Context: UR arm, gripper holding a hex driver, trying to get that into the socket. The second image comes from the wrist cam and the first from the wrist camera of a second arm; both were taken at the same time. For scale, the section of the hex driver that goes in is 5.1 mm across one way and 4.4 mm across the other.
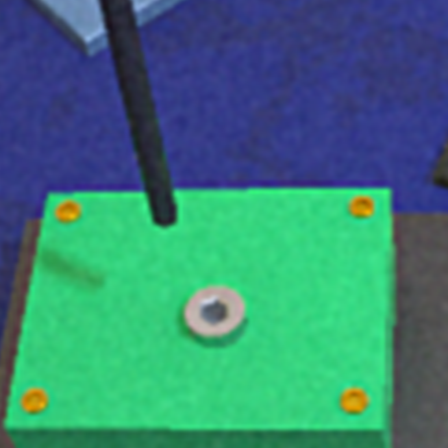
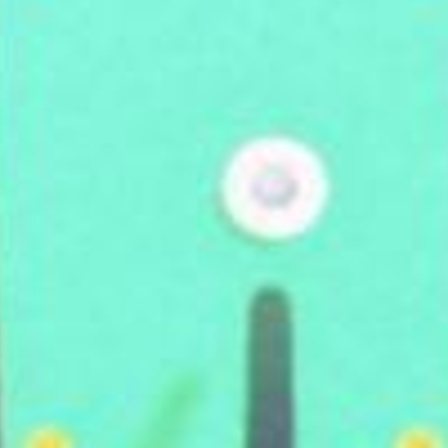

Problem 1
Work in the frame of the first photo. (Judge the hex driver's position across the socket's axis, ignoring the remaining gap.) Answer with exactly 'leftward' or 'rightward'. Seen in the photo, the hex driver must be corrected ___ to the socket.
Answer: rightward
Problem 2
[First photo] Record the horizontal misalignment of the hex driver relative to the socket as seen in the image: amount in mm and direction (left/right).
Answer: 4.3 mm left
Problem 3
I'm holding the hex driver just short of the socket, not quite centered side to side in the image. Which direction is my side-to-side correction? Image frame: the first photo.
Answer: Rightward.
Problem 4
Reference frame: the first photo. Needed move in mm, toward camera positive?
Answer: 2.0 mm
